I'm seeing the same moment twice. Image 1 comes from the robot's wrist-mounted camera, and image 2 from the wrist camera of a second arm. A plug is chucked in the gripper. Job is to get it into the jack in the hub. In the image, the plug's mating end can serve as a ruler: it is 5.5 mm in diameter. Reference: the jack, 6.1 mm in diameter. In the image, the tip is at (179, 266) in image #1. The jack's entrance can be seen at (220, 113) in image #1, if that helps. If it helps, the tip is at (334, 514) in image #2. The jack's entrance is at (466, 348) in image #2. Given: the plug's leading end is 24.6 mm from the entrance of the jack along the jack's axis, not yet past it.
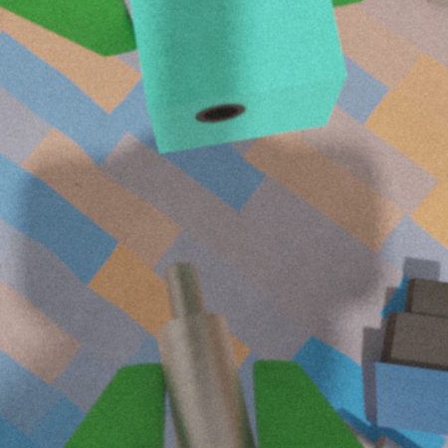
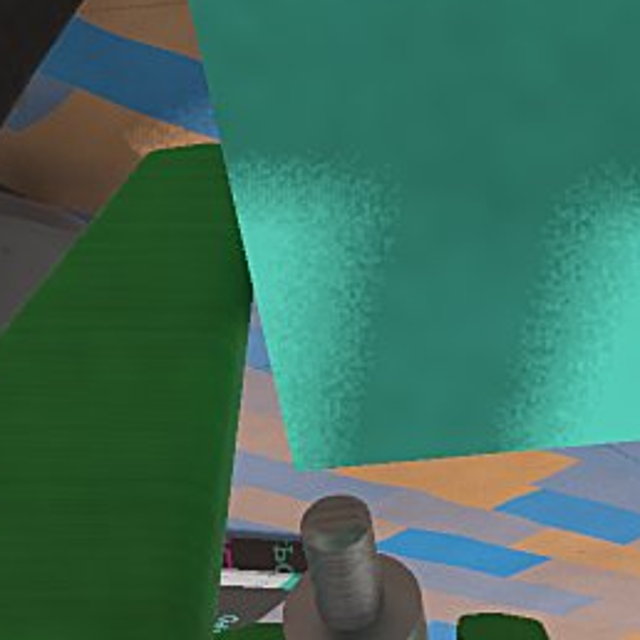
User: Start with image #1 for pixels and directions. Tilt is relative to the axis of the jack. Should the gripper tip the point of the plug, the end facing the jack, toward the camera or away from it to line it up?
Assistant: Toward the camera
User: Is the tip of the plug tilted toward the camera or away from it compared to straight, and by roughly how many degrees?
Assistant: Away from the camera, 17°
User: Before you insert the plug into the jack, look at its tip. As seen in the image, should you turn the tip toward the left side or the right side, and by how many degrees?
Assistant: The right side, 3 degrees
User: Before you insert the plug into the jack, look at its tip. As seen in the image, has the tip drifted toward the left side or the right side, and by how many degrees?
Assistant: The left side, 3 degrees
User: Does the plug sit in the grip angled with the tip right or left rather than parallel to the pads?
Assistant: left
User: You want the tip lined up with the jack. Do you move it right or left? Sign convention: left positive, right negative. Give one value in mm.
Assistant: -11.0
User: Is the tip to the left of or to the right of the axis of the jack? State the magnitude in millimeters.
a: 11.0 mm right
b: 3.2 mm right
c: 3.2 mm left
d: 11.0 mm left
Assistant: d
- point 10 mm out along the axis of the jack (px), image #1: (230, 170)
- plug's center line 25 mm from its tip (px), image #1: (209, 414)
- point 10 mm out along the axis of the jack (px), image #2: (470, 415)
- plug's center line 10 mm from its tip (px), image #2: (350, 599)
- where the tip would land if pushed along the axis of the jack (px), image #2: (303, 364)
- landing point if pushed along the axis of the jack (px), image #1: (155, 124)
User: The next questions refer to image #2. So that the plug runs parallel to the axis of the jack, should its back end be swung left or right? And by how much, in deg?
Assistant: left, 1°
